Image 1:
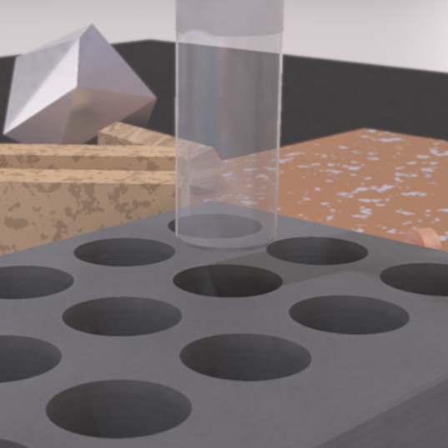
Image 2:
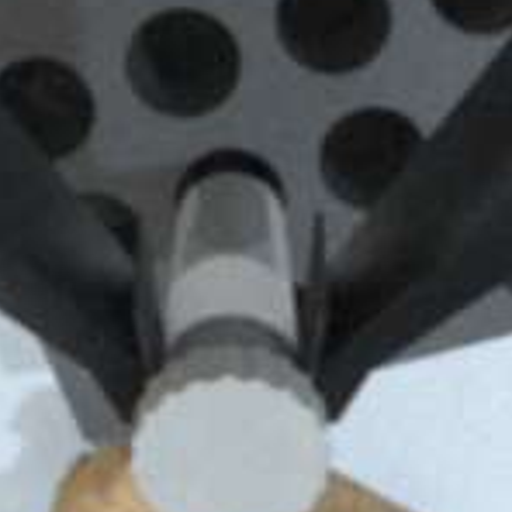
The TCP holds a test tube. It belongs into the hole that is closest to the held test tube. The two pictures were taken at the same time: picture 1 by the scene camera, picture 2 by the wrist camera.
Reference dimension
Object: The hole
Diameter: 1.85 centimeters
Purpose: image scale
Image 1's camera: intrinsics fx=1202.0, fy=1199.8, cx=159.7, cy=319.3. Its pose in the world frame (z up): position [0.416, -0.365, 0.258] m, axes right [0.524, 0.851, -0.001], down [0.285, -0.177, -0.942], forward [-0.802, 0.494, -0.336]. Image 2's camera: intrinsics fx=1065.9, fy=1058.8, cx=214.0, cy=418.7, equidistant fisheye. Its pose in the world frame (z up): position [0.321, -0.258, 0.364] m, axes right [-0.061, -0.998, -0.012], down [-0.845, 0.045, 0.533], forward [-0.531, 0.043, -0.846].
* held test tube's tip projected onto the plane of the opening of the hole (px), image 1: (225, 278)
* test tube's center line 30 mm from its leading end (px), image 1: (228, 56)
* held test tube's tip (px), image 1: (225, 239)
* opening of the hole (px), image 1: (227, 280)
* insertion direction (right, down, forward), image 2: [0.01, -0.53, 0.85]
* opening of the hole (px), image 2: (230, 200)

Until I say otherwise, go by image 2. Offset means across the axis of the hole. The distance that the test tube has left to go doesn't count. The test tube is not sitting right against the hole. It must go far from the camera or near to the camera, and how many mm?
Near to the camera, by 0.9 mm.

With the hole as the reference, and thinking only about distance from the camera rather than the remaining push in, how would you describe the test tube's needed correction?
Closer to the camera
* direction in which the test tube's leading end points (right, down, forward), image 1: [0.00, 0.94, 0.34]
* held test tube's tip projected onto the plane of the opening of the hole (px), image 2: (230, 205)
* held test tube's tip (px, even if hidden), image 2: (230, 220)
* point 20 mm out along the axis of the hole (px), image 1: (229, 162)
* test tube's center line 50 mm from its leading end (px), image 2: (230, 373)
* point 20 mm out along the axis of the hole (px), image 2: (230, 246)

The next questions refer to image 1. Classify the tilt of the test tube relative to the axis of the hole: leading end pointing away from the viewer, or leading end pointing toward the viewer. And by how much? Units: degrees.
0°

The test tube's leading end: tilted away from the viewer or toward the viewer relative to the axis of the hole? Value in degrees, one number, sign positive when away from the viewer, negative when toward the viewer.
0
